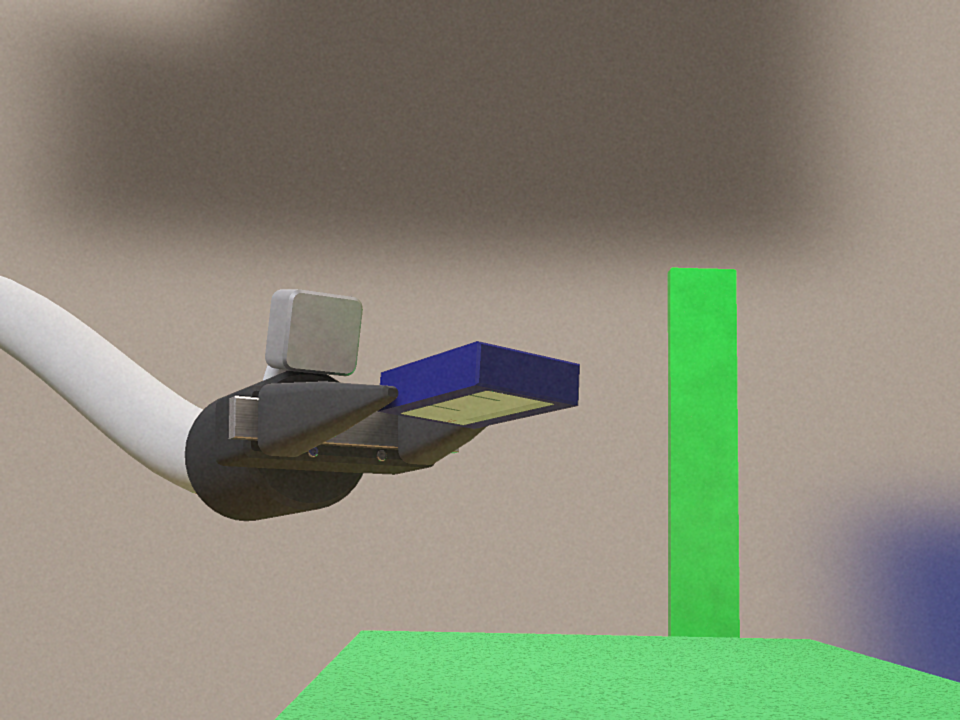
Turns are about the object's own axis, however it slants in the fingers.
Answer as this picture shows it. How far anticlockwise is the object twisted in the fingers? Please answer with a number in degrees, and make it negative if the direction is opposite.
-5

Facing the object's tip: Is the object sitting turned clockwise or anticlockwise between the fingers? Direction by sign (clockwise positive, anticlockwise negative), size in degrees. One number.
+5

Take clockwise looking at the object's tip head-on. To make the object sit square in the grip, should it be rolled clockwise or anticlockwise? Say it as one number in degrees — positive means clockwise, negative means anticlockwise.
-5

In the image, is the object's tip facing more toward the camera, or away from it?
Toward

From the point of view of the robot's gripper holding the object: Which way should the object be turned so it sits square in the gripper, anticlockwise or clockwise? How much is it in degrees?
Clockwise, 5 deg
